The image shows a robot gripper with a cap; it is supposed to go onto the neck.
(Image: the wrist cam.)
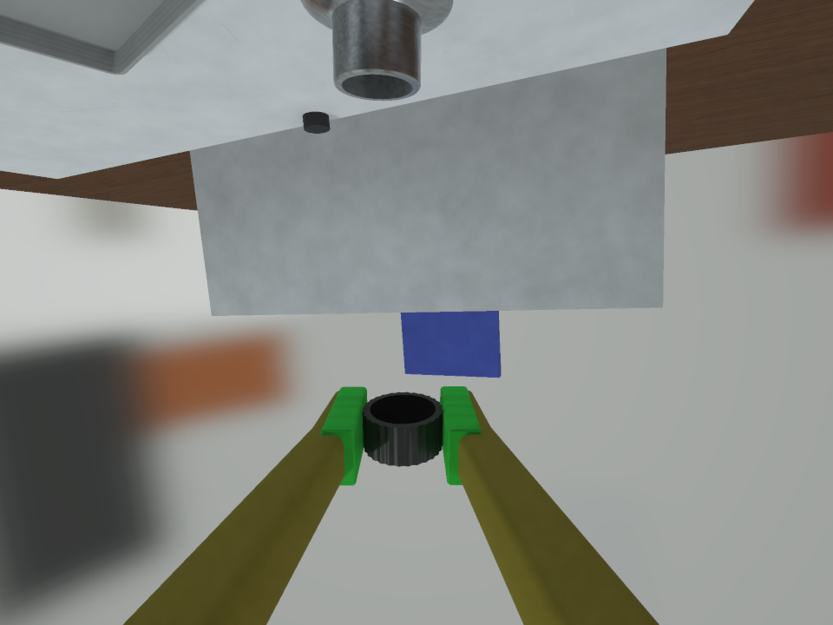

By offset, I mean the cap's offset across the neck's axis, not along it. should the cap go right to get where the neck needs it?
no

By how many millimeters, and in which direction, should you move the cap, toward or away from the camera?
15 mm toward the camera

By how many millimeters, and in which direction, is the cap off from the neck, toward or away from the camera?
15 mm away from the camera
